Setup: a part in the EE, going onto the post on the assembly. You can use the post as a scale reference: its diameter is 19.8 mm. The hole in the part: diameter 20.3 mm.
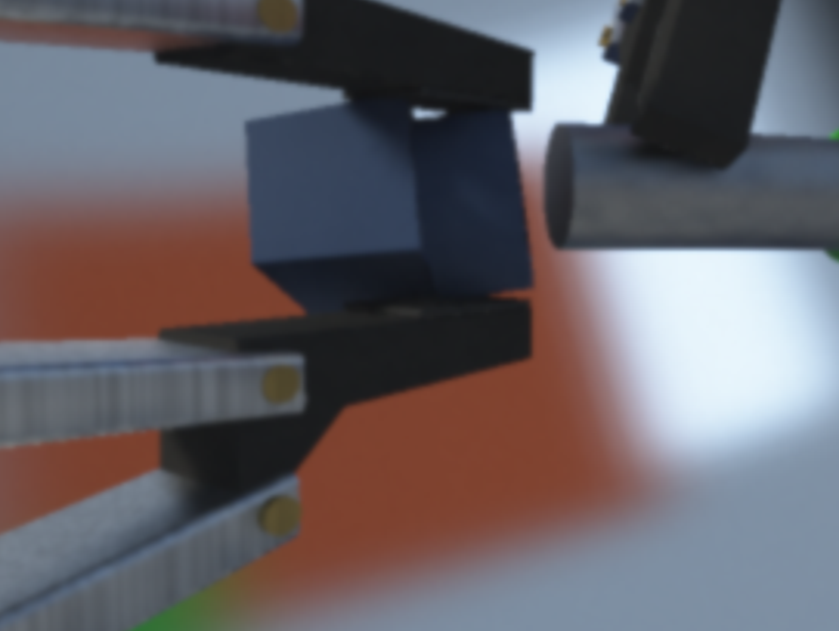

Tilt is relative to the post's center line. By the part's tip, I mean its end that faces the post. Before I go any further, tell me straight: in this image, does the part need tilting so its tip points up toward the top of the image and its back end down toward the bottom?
No
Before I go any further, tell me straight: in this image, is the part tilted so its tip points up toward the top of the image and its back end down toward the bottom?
Yes
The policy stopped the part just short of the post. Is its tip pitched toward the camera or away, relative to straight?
Its tip is pitched toward the camera.
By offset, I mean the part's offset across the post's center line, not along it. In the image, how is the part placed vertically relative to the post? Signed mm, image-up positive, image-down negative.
-2.2 mm
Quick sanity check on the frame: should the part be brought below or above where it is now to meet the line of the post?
Above
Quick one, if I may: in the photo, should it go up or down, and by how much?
Up, 2.2 mm
